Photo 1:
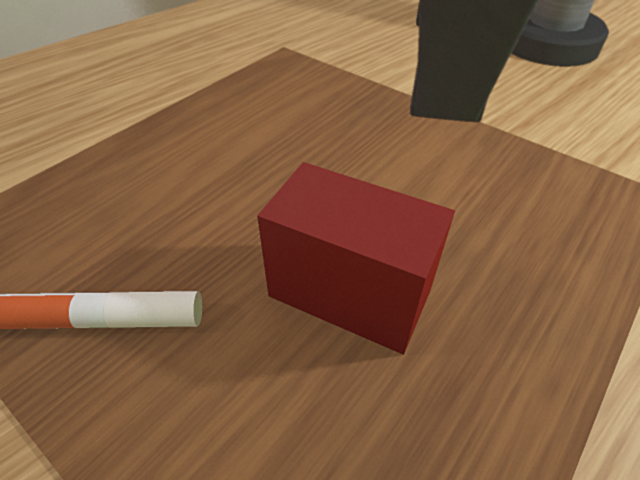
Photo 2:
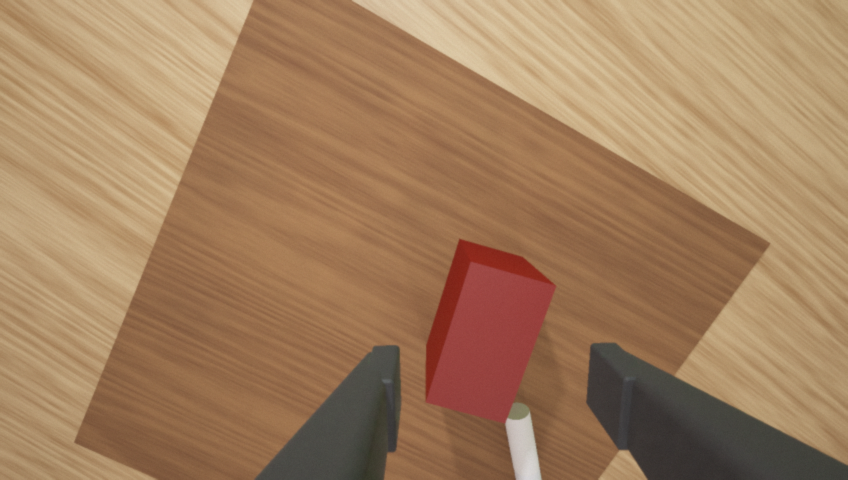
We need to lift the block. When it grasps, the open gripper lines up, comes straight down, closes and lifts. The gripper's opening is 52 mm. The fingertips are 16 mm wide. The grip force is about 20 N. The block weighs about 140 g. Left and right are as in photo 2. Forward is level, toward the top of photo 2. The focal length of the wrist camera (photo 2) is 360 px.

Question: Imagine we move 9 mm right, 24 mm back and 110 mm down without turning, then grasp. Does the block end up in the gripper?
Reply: Yes.

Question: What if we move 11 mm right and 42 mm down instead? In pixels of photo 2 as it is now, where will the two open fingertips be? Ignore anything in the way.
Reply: (435, 317) and (568, 315)
